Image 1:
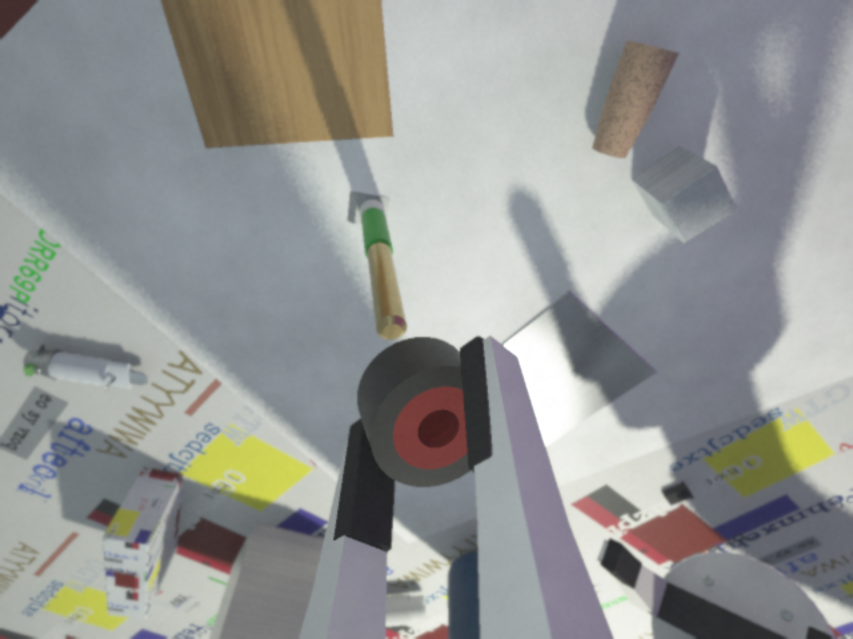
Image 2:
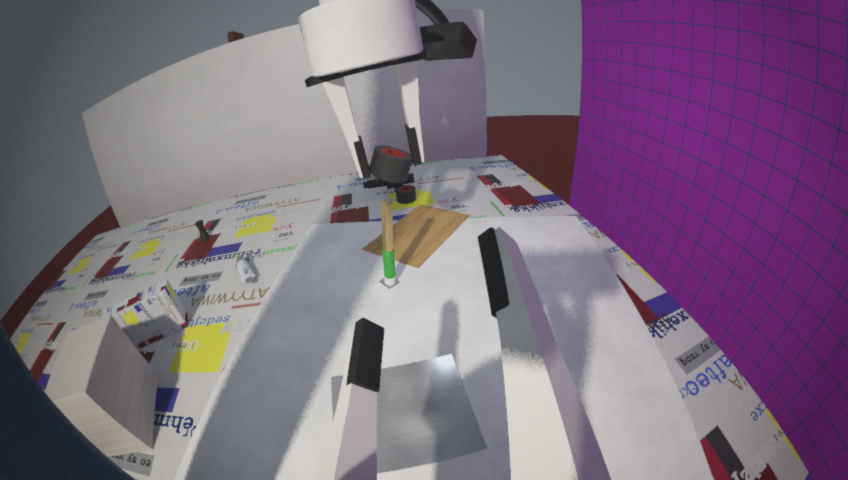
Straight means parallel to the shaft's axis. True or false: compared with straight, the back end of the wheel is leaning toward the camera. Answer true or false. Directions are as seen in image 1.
true
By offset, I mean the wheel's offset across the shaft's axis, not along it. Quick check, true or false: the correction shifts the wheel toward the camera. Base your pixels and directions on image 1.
True
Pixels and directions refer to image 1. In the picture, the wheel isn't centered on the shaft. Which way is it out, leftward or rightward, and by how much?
Rightward, 3.5 mm
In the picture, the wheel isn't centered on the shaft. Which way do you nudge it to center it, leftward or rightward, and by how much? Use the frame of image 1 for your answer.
Leftward, 3.5 mm
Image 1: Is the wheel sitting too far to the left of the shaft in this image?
No
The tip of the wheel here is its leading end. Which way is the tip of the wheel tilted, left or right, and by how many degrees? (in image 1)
Left, 10 degrees
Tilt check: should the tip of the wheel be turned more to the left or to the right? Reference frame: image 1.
right
